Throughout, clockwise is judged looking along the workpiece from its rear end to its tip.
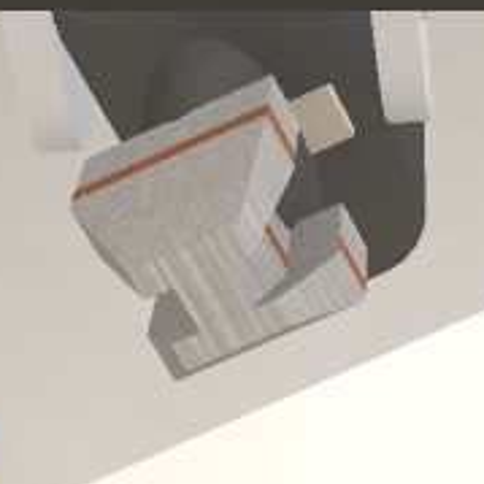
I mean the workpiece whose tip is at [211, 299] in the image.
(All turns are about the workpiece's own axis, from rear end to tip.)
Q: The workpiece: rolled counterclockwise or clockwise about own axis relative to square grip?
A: clockwise
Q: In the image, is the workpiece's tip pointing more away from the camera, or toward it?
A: toward
